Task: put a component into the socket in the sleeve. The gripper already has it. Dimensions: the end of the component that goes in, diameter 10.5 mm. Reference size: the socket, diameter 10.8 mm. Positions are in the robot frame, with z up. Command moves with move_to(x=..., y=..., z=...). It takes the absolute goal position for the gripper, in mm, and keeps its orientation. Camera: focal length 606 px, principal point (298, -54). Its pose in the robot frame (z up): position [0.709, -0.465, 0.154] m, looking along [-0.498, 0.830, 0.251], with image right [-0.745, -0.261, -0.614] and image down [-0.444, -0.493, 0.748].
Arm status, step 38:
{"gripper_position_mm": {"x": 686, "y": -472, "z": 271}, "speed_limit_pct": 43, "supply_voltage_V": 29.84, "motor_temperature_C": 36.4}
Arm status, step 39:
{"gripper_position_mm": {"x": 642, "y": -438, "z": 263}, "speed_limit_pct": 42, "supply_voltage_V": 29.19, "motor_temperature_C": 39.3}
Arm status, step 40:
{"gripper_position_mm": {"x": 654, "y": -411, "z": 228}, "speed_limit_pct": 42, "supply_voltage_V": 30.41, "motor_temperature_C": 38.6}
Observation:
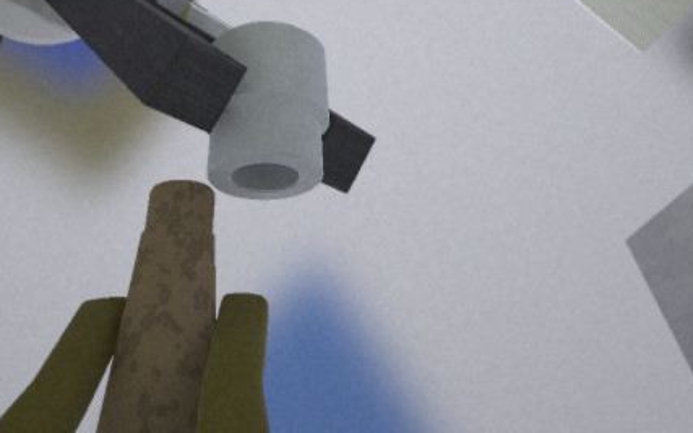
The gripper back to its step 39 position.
move_to(x=642, y=-438, z=263)
